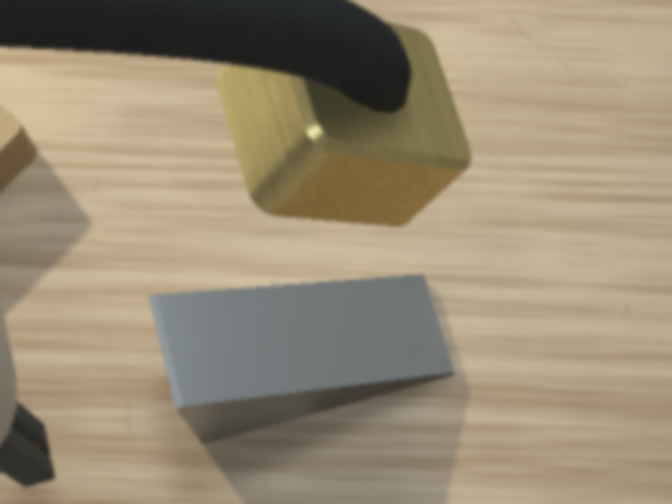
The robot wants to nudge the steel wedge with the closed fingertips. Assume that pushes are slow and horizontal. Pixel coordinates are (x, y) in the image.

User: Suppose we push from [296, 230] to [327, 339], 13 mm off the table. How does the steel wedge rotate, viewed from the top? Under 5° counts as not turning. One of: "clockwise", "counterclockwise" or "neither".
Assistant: clockwise
